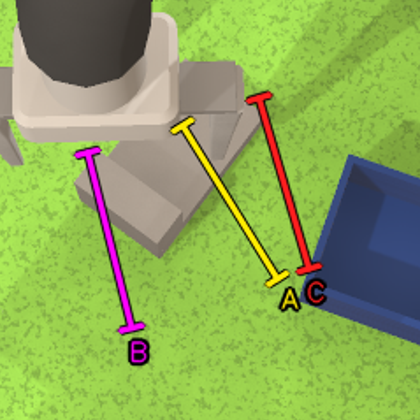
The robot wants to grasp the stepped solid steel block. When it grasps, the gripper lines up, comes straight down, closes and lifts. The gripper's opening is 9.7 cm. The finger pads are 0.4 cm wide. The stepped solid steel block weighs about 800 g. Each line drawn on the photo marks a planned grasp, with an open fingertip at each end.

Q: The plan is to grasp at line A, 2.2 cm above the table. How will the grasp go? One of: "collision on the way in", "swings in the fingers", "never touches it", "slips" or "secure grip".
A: never touches it
